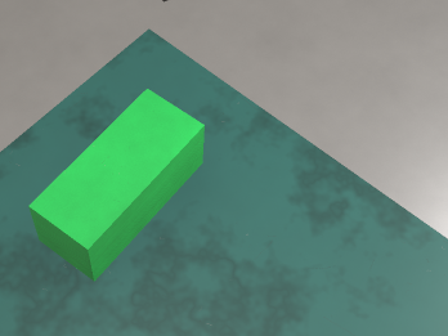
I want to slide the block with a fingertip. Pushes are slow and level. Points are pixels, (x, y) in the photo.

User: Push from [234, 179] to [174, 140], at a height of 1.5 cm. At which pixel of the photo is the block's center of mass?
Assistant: [121, 183]

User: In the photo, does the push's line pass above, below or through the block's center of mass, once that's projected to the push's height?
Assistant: Above it

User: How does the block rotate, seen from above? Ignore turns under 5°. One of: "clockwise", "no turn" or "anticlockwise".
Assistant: anticlockwise
